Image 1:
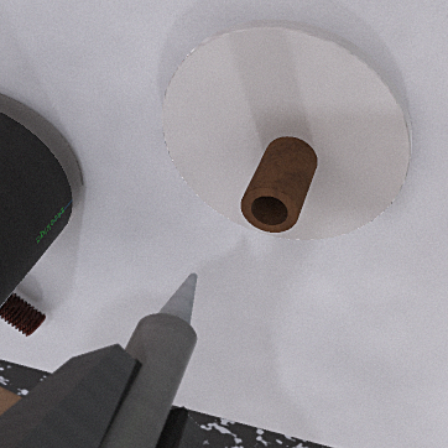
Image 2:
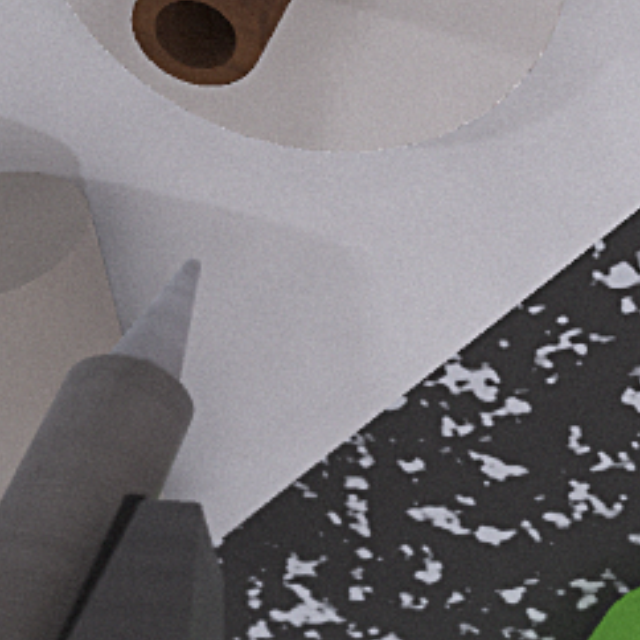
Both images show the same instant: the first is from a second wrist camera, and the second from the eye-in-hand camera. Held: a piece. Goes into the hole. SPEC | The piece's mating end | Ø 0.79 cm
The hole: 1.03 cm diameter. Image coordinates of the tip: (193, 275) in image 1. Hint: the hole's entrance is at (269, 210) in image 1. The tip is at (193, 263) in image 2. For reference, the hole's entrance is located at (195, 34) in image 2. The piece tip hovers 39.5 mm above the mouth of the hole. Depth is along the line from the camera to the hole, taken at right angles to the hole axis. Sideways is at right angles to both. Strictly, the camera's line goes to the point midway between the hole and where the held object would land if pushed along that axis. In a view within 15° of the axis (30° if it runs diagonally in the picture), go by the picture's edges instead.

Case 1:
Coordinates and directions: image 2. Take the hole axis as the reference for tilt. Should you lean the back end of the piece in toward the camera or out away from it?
toward

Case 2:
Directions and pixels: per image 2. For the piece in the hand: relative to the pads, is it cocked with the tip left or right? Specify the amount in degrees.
0°

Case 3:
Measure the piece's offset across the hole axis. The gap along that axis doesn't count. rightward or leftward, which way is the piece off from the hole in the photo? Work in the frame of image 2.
rightward

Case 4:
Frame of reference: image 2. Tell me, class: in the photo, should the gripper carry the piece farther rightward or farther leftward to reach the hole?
It should carry it farther leftward.

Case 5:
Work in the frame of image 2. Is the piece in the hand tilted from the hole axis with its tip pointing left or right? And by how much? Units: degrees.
1° left
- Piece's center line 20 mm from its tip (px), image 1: (161, 346)
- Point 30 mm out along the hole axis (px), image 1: (236, 287)
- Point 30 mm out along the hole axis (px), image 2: (99, 190)
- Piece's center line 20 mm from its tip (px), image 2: (117, 423)
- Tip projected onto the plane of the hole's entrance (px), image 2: (303, 45)
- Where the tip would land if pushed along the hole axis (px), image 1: (246, 172)
